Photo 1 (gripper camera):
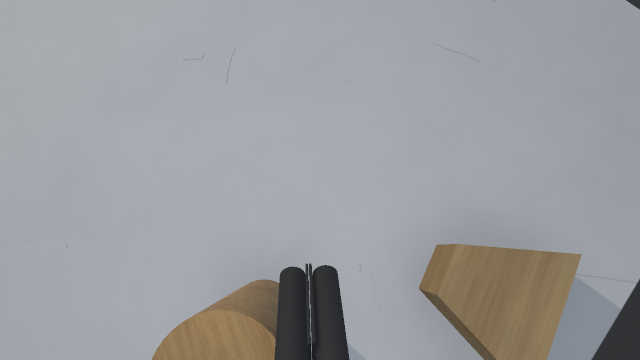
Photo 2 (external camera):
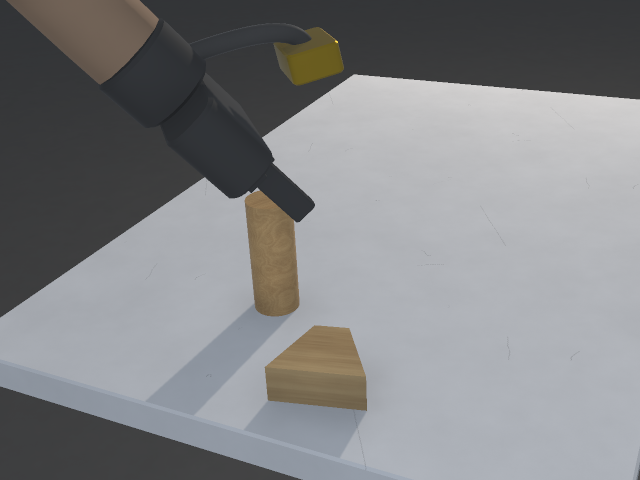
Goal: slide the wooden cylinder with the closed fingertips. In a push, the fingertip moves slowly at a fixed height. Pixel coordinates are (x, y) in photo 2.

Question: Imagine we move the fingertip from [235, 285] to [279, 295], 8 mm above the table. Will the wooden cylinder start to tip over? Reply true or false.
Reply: false
